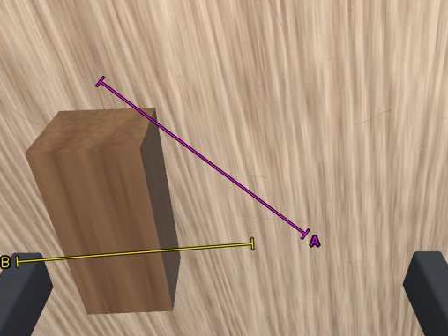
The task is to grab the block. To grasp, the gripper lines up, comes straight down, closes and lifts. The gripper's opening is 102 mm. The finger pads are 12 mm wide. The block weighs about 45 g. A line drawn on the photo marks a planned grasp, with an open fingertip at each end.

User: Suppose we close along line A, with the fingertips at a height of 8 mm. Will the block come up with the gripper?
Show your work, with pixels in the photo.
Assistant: Open fingertips: (100, 81) and (305, 234)
Way in: clear.
The fingers overlap it by 19 mm from their tips.
They meet a corner or a slope.
That's too steep for friction to hold.
Answer: No
